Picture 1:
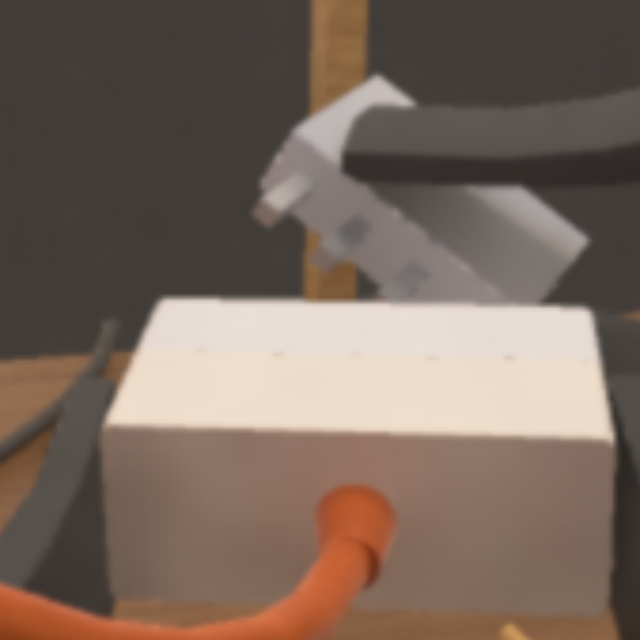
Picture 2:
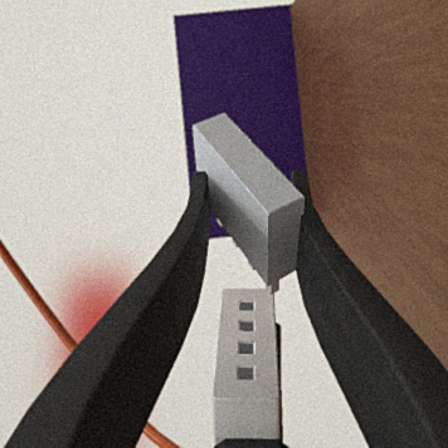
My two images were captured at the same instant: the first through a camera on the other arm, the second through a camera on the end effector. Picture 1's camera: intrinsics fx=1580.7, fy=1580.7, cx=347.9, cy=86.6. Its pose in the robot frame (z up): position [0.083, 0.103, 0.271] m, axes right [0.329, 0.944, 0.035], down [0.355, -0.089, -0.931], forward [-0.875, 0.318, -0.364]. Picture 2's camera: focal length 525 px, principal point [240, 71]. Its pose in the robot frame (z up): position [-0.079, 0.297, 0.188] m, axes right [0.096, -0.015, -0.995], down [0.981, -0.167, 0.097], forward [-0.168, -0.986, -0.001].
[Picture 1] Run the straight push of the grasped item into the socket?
Not yet. Tilt the grasped item's rear end 20.0° left and 3.1° away from the camera, pivoting on its leading end. Roll it 32.4° clockwise, as seen from its rear end. Move the grasped item 3.4 mm right. Then guide it straight in.

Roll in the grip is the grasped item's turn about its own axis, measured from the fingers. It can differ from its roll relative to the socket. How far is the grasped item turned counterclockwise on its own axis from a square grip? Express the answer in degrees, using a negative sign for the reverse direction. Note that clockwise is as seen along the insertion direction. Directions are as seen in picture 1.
31.8
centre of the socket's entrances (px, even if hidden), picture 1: [372, 379]
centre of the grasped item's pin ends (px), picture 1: [351, 283]
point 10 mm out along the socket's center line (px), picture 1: [378, 333]
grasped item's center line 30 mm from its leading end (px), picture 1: [452, 192]
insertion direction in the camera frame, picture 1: [-0.07, 0.28, -0.96]
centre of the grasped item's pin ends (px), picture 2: [246, 253]
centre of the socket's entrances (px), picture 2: [246, 335]
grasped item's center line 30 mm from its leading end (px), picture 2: [244, 170]
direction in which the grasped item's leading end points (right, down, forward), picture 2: [0.02, 0.83, 0.56]
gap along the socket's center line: 22.1 mm
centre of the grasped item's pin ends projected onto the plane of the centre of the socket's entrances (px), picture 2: [246, 326]
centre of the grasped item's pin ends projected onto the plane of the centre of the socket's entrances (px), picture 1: [335, 379]

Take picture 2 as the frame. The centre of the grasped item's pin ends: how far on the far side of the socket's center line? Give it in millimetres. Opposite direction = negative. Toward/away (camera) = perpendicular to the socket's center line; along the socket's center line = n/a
3.5

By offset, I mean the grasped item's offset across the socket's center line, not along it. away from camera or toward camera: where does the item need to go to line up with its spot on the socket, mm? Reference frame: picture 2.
toward camera, 3.5 mm
